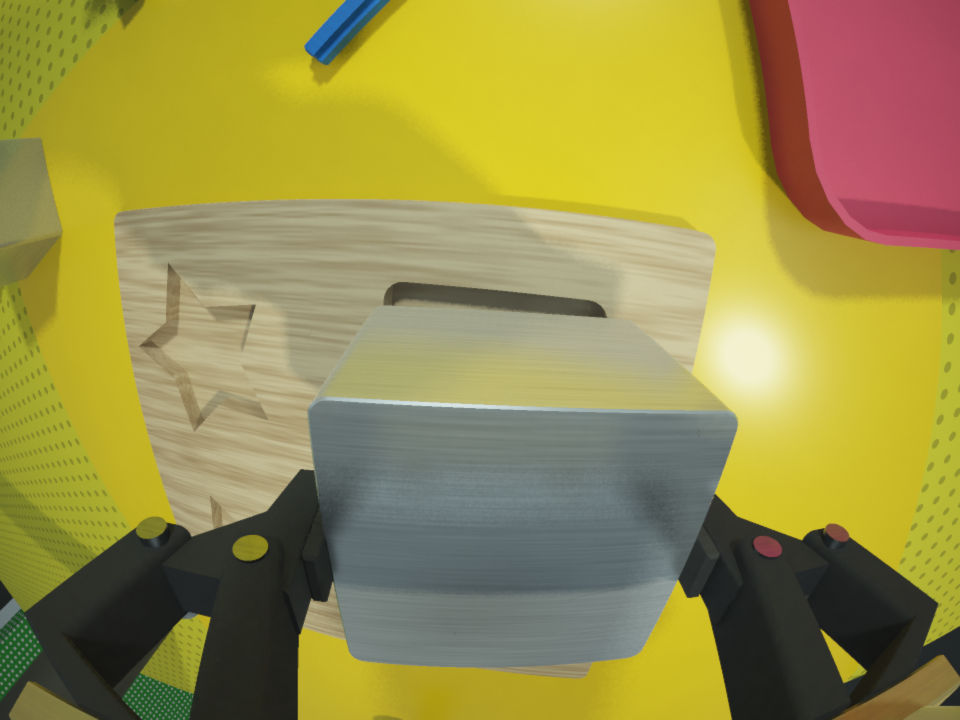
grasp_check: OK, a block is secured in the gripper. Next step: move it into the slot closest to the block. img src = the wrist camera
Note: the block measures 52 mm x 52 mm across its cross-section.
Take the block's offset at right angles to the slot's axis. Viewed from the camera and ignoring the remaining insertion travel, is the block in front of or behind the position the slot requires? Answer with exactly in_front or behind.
in_front

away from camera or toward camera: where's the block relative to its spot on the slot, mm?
toward camera, 6 mm

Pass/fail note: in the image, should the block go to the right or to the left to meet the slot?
To the left

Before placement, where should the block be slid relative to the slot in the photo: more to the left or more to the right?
It should be slid more to the left.

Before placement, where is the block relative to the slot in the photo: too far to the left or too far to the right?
It's too far to the right.

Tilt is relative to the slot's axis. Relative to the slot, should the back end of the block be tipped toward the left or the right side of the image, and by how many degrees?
Toward the left side, 10 degrees
